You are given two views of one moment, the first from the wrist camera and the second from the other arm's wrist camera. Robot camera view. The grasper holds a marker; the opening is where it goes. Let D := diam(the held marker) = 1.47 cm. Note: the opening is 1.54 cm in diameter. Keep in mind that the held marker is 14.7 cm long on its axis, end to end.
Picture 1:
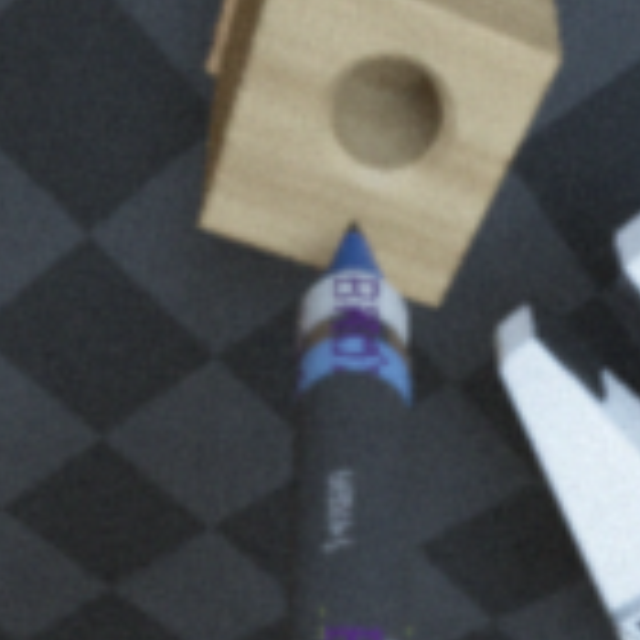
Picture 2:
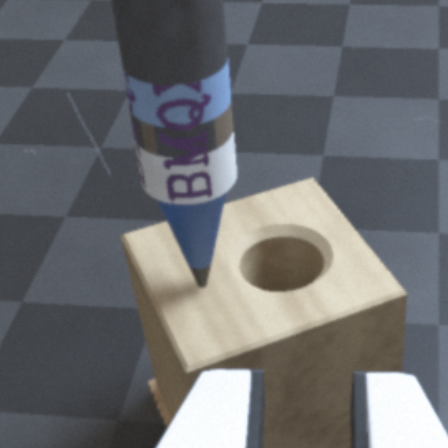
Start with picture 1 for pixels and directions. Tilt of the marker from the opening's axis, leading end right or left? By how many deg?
Left, 0.3 deg
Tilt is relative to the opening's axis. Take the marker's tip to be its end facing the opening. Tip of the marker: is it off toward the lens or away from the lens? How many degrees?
Away from the lens, 2.0°
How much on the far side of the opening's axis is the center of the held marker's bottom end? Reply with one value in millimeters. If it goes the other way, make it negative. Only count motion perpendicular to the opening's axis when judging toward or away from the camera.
+14.7
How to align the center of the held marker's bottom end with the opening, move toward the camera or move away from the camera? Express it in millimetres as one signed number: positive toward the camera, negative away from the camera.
+14.7
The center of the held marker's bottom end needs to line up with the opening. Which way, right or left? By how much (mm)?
Right, 4.5 mm
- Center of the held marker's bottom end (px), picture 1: (354, 224)
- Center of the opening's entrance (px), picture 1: (386, 123)
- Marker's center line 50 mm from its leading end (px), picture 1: (351, 459)
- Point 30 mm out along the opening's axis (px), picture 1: (387, 264)
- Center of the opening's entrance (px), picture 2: (281, 256)
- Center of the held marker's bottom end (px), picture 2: (202, 285)
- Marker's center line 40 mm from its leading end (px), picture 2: (176, 73)
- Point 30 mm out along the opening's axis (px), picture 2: (270, 109)
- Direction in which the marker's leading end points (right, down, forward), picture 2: [0.00, 0.74, 0.67]
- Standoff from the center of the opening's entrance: 0.2 mm
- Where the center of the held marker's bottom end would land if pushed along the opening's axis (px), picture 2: (202, 286)
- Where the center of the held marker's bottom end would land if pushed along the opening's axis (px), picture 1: (354, 223)
